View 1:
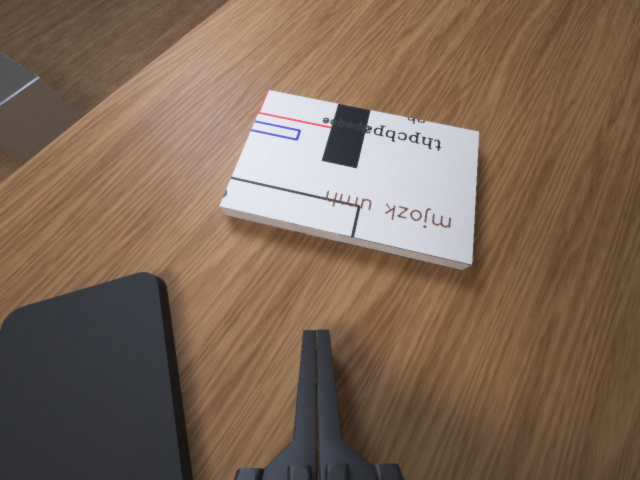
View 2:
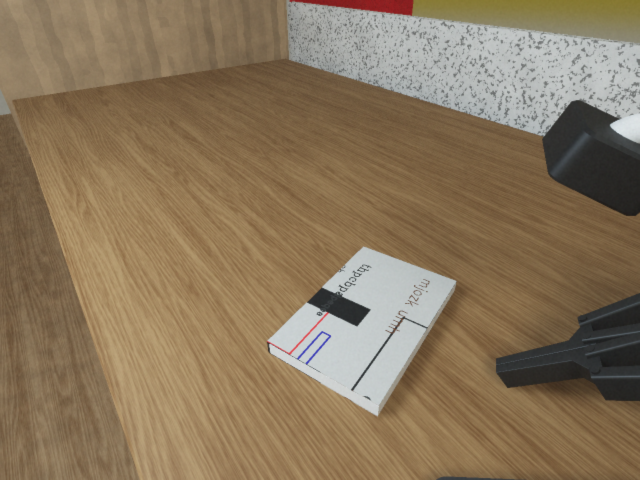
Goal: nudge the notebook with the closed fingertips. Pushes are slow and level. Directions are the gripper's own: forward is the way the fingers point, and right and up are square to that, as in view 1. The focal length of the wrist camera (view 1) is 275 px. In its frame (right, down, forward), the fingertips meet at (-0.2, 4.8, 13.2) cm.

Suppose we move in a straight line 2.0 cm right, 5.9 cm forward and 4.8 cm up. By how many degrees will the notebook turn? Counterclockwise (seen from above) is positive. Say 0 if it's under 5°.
0

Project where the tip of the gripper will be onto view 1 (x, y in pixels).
(349, 200)

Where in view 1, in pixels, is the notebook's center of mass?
(356, 172)

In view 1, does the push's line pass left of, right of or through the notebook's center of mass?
Through it
